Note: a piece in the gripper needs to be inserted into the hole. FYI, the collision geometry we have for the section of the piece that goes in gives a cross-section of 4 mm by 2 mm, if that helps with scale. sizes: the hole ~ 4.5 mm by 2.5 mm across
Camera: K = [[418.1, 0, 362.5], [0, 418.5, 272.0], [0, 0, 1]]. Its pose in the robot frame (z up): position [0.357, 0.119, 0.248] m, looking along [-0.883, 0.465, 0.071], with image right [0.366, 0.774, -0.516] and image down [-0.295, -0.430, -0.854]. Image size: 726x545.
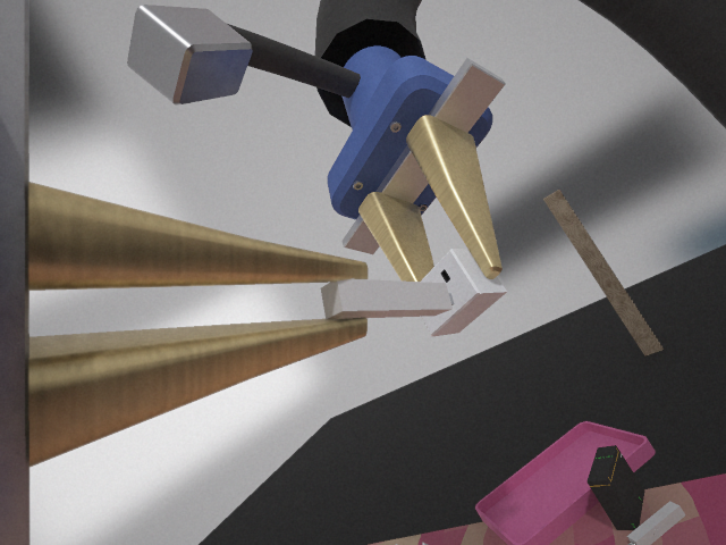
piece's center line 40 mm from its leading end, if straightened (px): [354, 305]
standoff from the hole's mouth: 5.4 mm
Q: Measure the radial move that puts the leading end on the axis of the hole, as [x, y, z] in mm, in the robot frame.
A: [-4.0, 2.5, 9.2]
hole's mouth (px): [445, 276]
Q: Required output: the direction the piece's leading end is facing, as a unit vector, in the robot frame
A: [-0.29, 0.87, -0.39]
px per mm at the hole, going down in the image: 2.8
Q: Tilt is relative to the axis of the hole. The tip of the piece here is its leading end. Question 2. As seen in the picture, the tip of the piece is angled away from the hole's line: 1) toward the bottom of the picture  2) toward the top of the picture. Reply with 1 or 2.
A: 1
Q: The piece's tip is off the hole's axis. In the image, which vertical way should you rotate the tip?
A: Up
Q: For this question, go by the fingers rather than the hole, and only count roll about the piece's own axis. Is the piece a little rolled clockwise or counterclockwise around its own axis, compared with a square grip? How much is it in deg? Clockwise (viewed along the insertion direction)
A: Can't tell exactly from this view: probably between 1° counterclockwise and 32° counterclockwise. I'd look again from closer, or from another side.
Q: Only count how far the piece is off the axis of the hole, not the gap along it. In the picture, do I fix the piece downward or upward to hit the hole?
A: Fix it upward in the picture.
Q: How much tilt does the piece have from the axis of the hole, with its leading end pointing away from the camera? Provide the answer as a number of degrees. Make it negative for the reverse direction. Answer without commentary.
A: 1
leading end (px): [450, 299]
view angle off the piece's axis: 39°
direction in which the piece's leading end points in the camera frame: [0.77, 0.04, 0.64]
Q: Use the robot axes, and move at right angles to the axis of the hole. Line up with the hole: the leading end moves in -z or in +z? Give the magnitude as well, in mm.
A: +z, 9.2 mm
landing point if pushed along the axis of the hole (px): [461, 299]
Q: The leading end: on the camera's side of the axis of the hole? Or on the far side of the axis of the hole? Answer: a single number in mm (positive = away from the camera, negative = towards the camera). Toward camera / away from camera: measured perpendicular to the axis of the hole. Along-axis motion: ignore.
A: -6.3
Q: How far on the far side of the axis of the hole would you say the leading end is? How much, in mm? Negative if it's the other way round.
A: -6.3
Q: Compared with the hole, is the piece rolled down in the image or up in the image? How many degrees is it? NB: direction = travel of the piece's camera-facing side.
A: Can't tell exactly from this view: probably between 0° and 30° down. I'd look again from closer, or from another side.
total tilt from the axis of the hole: 3°
